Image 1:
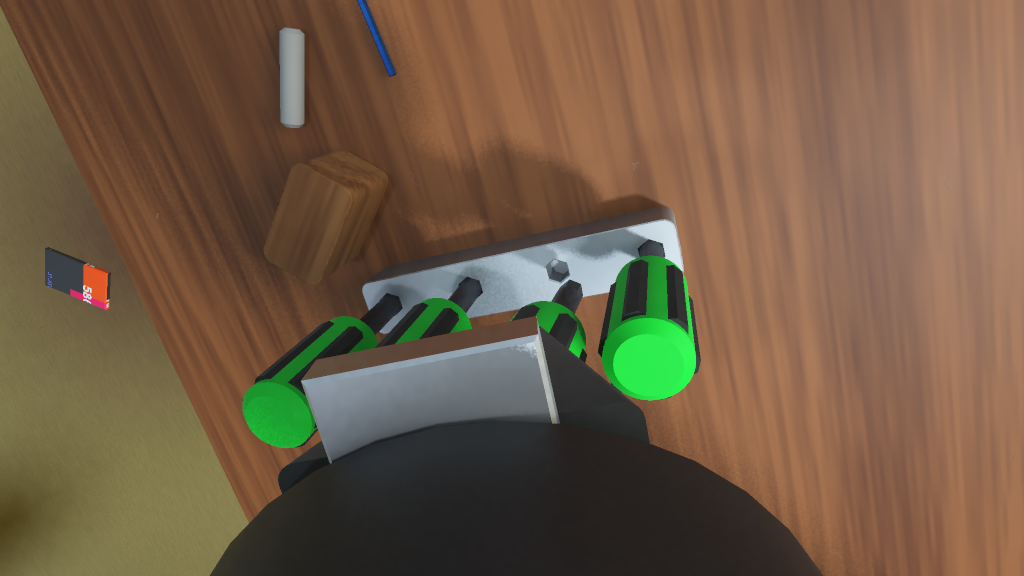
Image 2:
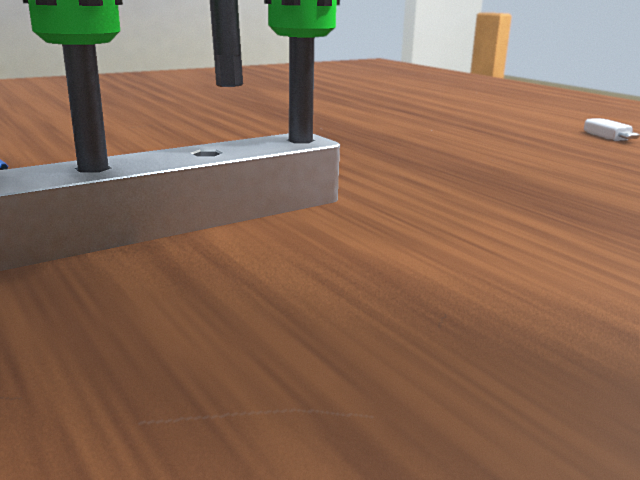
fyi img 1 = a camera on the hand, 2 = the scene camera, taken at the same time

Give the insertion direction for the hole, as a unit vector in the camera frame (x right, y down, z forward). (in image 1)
[0.21, -0.35, 0.91]

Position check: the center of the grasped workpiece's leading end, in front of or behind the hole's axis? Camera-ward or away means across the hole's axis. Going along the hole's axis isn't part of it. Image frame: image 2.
Behind

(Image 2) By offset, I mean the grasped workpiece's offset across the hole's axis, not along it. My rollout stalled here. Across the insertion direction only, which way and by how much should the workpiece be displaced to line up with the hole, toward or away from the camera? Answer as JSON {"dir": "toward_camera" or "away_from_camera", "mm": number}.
{"dir": "toward_camera", "mm": 2.2}

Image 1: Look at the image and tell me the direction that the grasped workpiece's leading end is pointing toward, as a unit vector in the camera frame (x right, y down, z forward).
[0.24, -0.28, 0.93]

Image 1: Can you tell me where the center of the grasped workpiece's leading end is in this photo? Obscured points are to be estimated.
[571, 290]

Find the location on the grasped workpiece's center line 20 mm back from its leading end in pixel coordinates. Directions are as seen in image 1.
[563, 307]

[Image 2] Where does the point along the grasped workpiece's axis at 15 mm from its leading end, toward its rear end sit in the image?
[226, 38]

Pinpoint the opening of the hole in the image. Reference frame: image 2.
[206, 152]

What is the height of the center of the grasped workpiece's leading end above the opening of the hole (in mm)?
21.7

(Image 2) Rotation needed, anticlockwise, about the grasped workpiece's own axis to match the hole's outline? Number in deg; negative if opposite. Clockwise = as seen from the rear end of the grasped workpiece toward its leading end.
+3

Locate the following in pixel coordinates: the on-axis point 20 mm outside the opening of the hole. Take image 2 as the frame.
[204, 92]

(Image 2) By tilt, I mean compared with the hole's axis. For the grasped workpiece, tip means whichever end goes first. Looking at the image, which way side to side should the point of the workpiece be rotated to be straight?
Left

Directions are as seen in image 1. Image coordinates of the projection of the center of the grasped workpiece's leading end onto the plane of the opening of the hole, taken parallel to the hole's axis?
[578, 271]

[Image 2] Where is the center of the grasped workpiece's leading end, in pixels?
[229, 86]

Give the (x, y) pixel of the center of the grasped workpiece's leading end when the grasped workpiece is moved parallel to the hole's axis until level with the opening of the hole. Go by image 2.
[231, 150]

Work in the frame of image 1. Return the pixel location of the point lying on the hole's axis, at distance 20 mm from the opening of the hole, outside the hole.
[549, 289]

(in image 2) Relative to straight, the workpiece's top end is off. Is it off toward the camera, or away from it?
away

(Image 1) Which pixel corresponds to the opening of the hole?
[557, 271]
